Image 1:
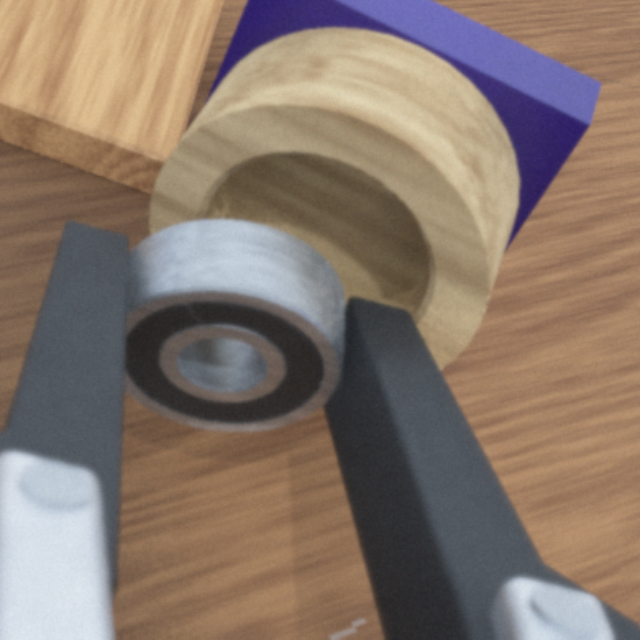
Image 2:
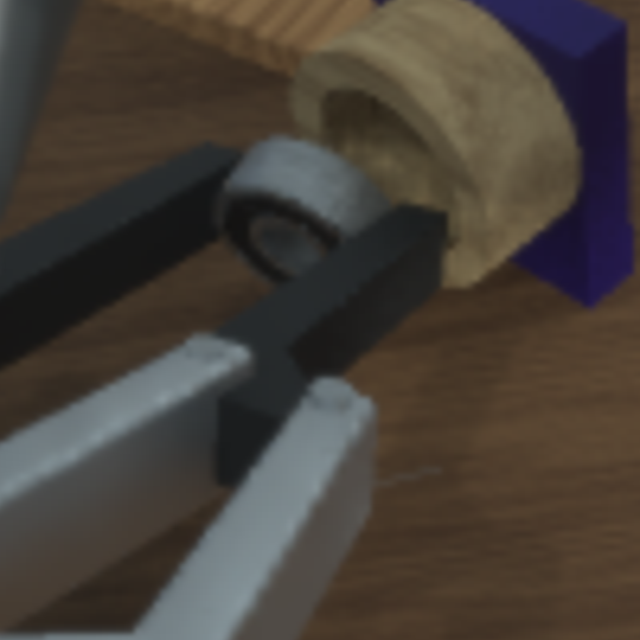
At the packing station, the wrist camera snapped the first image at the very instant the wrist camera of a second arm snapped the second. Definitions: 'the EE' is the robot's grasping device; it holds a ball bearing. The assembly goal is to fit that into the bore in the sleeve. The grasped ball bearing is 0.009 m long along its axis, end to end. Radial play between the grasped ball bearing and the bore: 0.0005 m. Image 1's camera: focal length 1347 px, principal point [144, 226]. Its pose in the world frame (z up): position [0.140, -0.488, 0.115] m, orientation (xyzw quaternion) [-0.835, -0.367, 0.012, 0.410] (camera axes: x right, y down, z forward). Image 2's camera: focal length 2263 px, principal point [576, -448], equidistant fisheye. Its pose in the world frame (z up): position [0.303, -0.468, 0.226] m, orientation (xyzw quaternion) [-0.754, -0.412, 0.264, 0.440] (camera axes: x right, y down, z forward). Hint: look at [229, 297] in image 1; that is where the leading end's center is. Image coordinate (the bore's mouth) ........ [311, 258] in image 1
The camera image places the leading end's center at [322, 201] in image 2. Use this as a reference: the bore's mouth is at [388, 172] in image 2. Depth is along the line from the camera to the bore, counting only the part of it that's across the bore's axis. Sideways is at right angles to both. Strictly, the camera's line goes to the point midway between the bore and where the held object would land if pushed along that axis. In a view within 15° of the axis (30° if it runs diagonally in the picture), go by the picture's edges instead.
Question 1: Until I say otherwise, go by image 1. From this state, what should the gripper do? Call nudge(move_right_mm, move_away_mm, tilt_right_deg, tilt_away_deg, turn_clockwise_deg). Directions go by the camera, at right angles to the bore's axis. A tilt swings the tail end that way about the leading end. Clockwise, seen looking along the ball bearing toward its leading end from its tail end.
nudge(5.4, -3.8, -17, -6, 0)
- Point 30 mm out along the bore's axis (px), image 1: [209, 459]
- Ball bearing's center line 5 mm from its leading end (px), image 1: [225, 336]
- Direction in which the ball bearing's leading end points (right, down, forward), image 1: [0.13, -0.73, 0.67]
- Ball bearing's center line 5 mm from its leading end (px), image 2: [303, 229]
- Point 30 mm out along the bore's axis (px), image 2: [211, 301]
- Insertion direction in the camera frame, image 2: [0.66, -0.38, 0.65]
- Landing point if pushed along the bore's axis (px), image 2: [361, 173]
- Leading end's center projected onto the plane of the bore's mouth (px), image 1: [251, 258]
